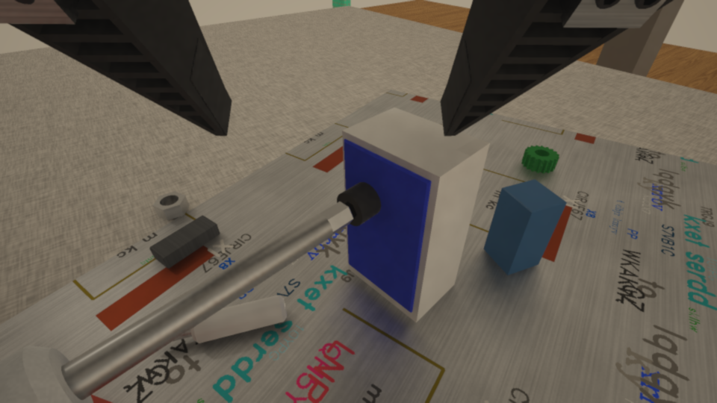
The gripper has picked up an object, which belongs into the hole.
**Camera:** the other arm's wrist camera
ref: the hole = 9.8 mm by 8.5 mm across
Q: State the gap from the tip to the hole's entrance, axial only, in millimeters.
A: 17.5 mm
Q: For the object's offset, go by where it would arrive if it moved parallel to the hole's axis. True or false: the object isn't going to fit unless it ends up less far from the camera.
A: False
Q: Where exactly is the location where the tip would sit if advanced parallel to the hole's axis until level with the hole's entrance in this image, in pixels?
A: (379, 191)
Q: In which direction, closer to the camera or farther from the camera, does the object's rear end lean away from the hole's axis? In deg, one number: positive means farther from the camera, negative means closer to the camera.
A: 0
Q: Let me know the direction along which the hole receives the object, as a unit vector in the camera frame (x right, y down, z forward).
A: [0.71, -0.44, 0.55]
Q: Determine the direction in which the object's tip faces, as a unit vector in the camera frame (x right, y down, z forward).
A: [0.71, -0.44, 0.54]
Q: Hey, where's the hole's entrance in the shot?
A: (349, 209)
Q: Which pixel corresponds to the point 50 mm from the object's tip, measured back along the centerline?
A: (214, 294)
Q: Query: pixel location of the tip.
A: (345, 212)
